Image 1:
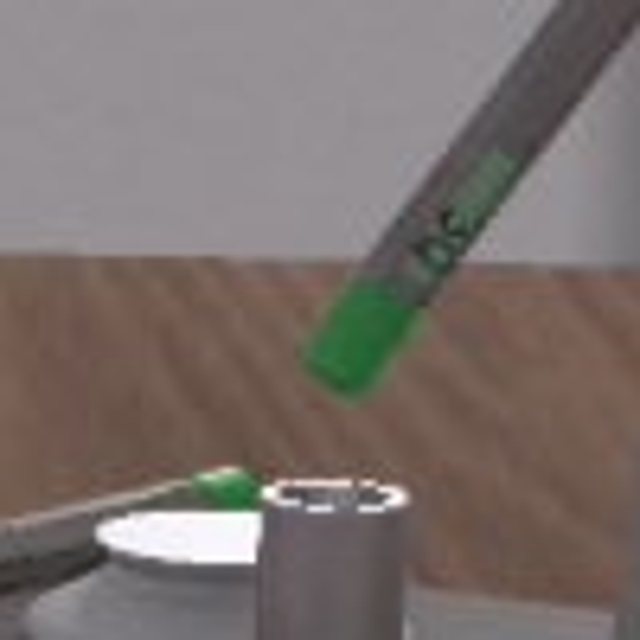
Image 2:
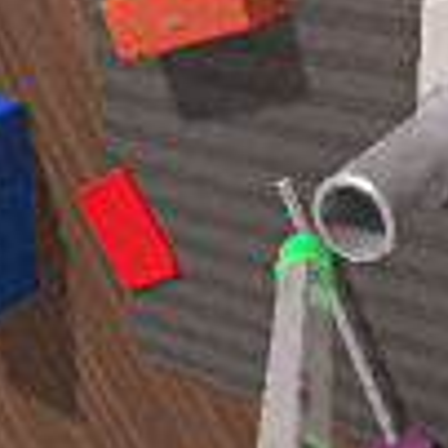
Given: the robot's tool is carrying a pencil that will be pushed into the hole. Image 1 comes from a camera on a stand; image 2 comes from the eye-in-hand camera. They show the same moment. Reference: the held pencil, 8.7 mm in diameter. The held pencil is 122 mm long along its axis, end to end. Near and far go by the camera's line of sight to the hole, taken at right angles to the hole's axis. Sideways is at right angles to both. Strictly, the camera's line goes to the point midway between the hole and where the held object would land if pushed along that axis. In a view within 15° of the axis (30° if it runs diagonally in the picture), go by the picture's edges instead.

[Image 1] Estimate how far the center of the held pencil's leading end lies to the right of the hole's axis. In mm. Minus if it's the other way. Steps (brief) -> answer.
Leading end at [324, 377], hole at [334, 494]
Gap along the axis ≈ 13.0 mm
Pushed straight in, it lands at [320, 495]
Its miss has a component of 13.9 px left
Scale that way ≈ 9.19 px/mm
Offset = 13.9 / 9.19 = 1.5 mm
So: -1.5
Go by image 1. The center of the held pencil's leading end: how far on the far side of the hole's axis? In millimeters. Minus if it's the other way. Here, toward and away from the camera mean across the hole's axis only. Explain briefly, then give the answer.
Image 1: leading end at [324, 377], hole at [334, 494]
Image 2: leading end at [305, 257], hole at [351, 220]
Let g be the gap along the axis, d the offset away from image 1's camera, and s the offset to the right in image 1
s ≈ -1.5 mm
In image 1 it looks 12.6 mm out along the axis: 0.98 g + 0.2 d = 12.6
In image 2 it looks -0.1 mm across the axis (down is positive): -0.91 d + 0.41 s = -0.1
Solving: g = 13.0 mm, d = -0.6 mm
So: -0.6
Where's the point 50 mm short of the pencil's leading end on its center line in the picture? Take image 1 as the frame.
[600, 10]
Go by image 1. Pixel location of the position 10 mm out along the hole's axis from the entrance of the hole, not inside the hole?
[337, 404]
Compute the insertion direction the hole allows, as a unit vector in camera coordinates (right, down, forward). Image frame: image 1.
[-0.03, 0.99, 0.10]
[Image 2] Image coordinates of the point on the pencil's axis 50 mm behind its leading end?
[298, 378]
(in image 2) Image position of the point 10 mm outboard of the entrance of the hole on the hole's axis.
[320, 245]
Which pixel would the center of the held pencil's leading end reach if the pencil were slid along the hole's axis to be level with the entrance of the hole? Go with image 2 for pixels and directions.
[346, 224]
